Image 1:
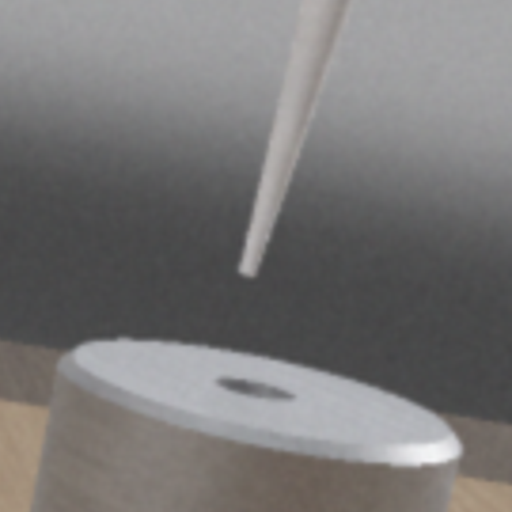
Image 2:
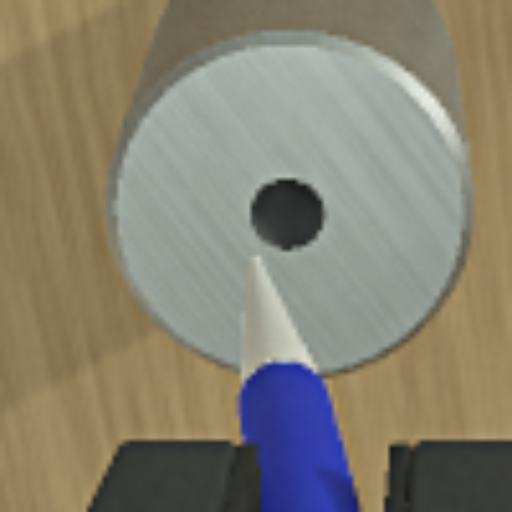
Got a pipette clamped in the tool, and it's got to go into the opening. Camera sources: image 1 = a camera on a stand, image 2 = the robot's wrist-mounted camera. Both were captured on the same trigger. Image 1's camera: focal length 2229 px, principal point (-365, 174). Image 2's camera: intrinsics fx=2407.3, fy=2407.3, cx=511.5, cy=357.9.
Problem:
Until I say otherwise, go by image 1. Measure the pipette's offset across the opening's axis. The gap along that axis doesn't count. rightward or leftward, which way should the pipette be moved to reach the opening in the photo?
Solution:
rightward
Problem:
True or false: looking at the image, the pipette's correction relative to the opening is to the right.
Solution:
True
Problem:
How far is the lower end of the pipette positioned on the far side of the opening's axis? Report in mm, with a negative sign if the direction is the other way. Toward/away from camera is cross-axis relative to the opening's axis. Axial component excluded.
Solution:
-2.0
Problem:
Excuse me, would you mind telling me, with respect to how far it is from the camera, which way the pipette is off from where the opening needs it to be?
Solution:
Too near the camera
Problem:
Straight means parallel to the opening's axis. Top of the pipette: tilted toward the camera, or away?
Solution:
Away
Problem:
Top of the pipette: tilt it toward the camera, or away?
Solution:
Toward
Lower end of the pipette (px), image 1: (247, 274)
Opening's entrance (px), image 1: (254, 389)
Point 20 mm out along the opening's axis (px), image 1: (290, 209)
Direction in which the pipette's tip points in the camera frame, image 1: [-0.26, 0.96, 0.06]
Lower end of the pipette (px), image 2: (254, 263)
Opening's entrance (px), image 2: (287, 214)
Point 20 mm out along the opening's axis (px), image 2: (281, 271)
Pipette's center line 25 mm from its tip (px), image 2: (266, 319)
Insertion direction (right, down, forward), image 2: [-0.05, -0.36, 0.93]
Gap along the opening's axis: 12.4 mm
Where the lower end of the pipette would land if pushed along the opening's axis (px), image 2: (259, 228)
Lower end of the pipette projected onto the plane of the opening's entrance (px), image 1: (224, 386)
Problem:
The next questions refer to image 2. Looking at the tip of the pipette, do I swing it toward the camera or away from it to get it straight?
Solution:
Toward
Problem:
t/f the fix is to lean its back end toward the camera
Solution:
false
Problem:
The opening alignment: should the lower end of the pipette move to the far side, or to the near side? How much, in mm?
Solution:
2.0 mm to the near side
